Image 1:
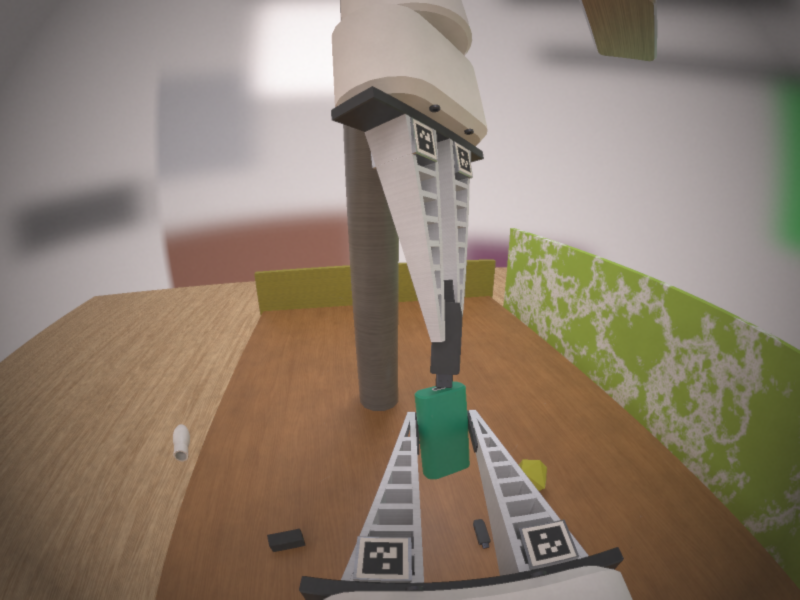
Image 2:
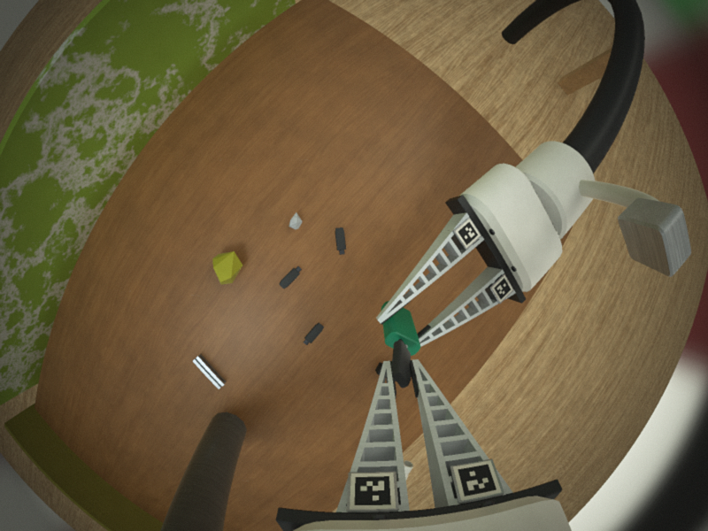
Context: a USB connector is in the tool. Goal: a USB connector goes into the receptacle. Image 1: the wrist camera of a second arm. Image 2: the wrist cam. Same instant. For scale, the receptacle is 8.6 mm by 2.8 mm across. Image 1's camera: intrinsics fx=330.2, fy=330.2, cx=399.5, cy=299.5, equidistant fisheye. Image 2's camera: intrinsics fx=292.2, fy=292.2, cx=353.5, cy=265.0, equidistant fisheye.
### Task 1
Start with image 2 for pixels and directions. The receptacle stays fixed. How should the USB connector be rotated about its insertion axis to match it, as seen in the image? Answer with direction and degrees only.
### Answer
counterclockwise 26 degrees

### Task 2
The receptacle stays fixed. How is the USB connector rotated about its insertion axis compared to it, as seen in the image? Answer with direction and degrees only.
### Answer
clockwise 26 degrees

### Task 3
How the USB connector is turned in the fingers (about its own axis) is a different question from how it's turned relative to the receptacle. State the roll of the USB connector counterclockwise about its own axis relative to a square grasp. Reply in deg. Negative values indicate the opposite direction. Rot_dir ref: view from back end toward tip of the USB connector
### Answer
31

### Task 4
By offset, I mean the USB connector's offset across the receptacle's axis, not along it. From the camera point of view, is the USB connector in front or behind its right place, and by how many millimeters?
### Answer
In front, 1.7 mm

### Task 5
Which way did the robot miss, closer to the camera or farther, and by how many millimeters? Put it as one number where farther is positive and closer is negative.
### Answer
-1.7 mm

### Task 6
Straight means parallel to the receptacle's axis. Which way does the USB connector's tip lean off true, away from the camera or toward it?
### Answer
Away

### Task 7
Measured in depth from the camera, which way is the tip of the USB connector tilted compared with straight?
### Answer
Away from the camera

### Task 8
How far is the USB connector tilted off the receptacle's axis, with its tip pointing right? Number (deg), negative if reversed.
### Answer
7

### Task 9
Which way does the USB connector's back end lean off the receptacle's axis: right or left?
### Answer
Left
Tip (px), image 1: (443, 387)
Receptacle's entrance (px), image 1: (441, 387)
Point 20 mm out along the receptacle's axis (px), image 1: (437, 348)
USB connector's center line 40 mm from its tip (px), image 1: (448, 304)
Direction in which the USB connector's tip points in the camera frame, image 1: [-0.04, 1.00, 0.01]
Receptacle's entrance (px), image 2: (401, 345)
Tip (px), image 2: (402, 343)
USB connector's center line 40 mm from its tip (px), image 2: (401, 379)
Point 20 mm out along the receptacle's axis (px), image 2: (404, 363)
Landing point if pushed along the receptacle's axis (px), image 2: (402, 342)
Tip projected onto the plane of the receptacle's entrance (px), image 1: (443, 388)

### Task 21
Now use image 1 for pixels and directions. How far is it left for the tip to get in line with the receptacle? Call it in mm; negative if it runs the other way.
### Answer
1.2

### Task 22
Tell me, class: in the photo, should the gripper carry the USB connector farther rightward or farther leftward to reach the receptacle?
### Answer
It should carry it farther leftward.

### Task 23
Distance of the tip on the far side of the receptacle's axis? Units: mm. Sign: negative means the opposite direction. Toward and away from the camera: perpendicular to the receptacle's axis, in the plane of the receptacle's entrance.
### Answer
-1.6
